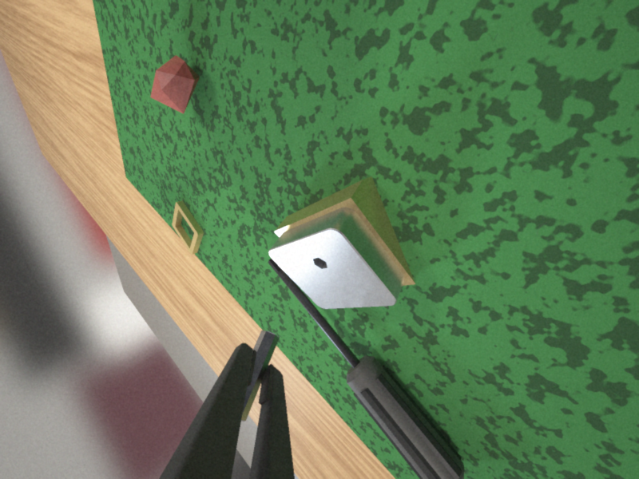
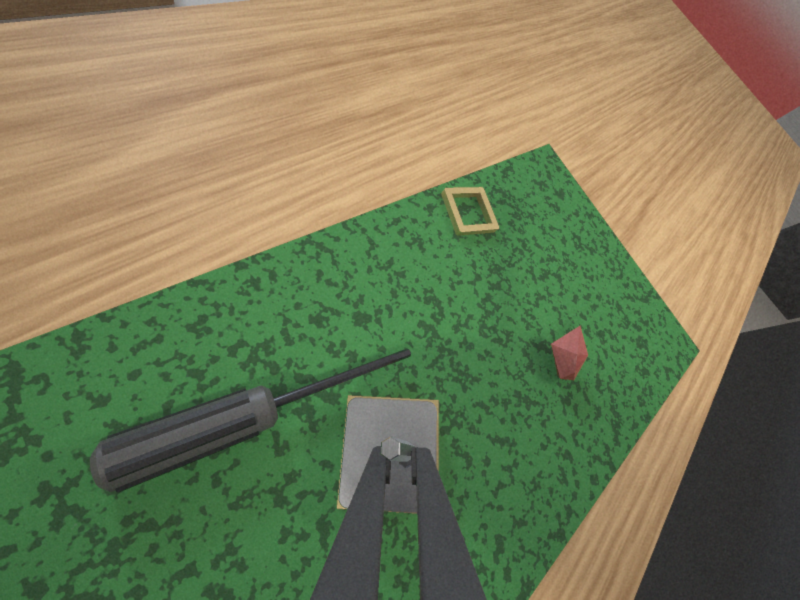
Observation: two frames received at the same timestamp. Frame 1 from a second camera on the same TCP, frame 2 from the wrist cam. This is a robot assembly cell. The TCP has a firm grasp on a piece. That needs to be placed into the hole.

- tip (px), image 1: (270, 333)
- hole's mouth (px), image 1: (320, 263)
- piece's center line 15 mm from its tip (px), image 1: (253, 374)
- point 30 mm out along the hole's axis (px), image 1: (285, 319)
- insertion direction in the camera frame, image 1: [0.45, -0.67, 0.59]
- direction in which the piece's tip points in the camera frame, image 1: [0.34, -0.81, 0.48]
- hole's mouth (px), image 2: (406, 459)
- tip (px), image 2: (407, 451)
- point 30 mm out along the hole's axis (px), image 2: (407, 463)
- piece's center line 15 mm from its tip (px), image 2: (399, 449)
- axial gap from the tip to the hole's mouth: 36 mm
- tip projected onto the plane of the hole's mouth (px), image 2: (406, 449)
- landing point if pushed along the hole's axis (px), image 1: (313, 265)

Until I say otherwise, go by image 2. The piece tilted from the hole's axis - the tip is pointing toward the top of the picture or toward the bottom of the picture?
down

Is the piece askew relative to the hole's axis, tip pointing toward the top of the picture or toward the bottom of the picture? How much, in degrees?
3 deg down

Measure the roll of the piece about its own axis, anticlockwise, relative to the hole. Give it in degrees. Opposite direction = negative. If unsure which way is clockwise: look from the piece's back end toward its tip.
1

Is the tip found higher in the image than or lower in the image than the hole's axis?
higher

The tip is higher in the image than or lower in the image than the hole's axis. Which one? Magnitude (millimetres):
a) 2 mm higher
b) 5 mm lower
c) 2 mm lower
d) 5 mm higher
d

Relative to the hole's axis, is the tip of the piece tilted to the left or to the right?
right
